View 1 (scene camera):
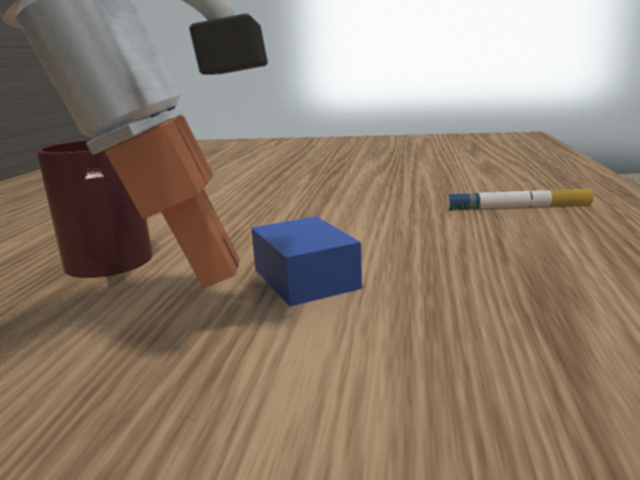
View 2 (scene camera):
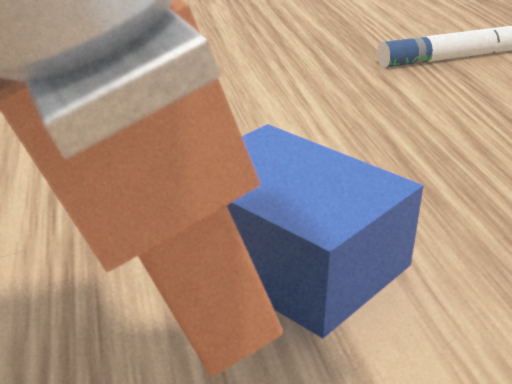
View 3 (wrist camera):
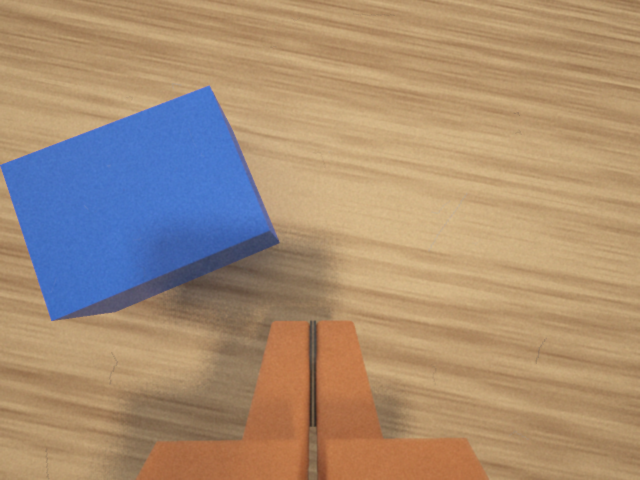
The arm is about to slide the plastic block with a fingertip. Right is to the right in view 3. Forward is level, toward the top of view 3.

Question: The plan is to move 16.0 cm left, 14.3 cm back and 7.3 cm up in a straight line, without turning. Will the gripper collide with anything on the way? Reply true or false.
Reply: true
